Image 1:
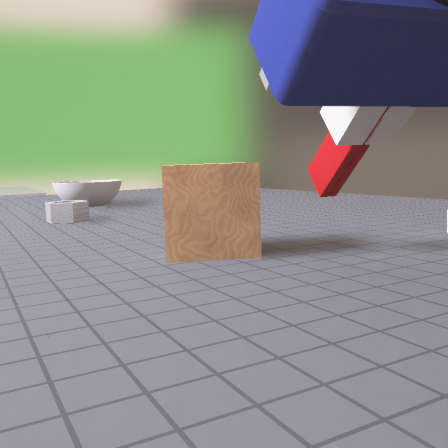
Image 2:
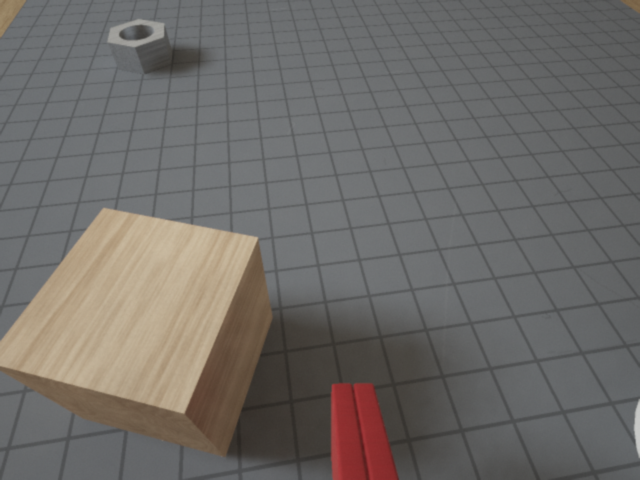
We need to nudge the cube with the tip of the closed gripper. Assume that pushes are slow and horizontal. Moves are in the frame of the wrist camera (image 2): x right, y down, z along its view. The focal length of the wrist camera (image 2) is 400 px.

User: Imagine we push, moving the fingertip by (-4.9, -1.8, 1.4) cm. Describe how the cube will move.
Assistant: It slides along with almost no turn.

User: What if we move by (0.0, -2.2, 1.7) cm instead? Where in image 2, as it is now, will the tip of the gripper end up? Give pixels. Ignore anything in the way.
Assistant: (347, 323)
